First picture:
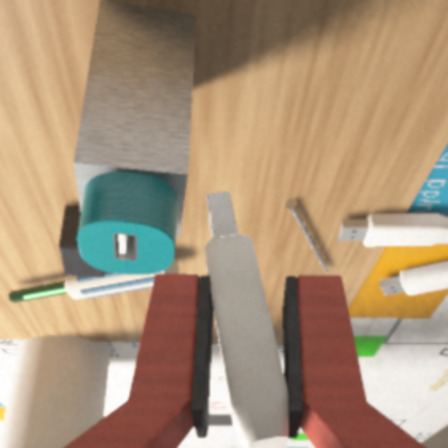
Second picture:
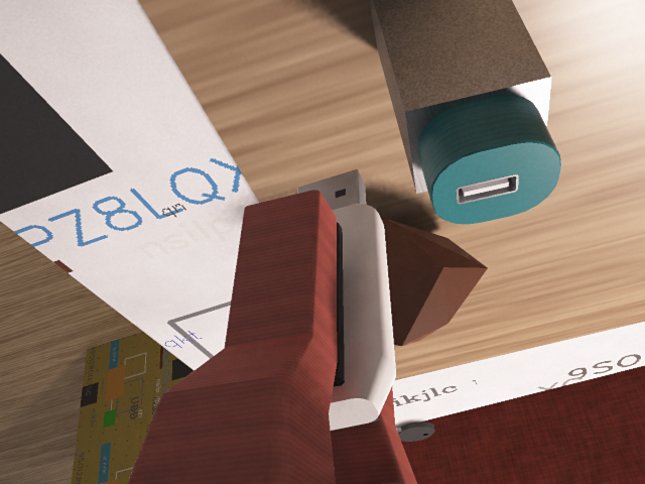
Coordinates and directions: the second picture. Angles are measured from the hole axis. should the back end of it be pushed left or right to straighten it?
right
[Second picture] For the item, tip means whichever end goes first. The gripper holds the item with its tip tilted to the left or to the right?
The tip is tilted to the right.
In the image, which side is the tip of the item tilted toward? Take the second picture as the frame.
Right
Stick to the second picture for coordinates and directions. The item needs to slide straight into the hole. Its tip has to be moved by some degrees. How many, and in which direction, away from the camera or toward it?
10 degrees, toward the camera.
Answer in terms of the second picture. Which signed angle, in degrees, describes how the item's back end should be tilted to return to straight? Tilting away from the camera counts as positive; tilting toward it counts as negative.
+10°
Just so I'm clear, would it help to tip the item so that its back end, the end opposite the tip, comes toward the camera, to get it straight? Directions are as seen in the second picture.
No
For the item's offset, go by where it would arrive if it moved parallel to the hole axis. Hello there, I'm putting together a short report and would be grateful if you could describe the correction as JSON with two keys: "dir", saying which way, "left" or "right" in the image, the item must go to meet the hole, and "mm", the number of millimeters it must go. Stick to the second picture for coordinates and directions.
{"dir": "right", "mm": 29}
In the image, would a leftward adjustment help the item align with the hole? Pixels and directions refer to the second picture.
No
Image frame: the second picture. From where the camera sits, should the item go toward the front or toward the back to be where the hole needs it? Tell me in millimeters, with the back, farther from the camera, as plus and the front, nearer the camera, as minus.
+22 mm
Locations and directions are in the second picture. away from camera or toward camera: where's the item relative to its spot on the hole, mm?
toward camera, 22 mm
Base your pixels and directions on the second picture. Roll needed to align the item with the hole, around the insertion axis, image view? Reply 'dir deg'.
cw 10
